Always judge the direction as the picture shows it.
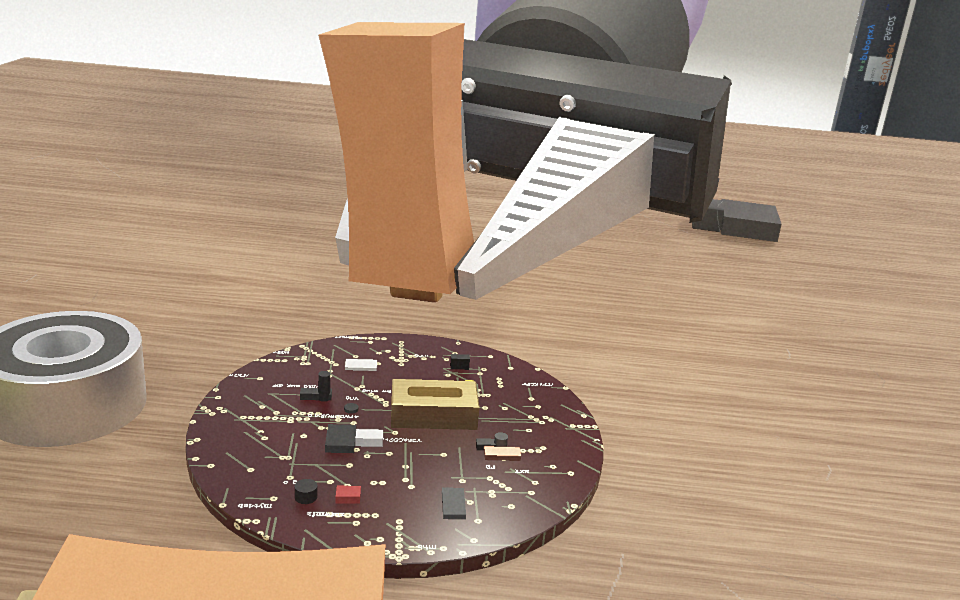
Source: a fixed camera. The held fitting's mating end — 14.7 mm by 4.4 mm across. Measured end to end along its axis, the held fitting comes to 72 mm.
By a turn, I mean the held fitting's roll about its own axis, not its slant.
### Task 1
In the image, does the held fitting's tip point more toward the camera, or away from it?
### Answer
away
